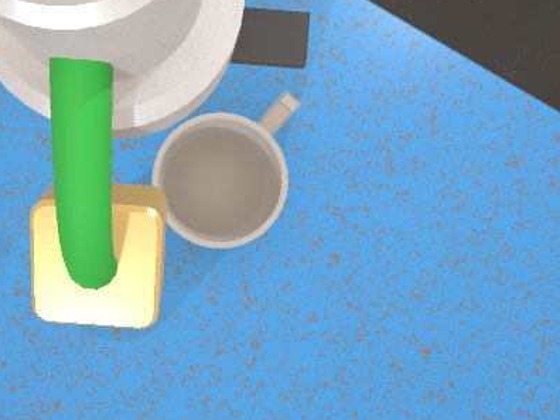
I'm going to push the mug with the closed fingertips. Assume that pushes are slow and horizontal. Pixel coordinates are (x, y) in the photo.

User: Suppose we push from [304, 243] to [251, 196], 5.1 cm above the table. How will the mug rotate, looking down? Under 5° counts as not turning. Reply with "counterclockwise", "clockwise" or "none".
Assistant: none
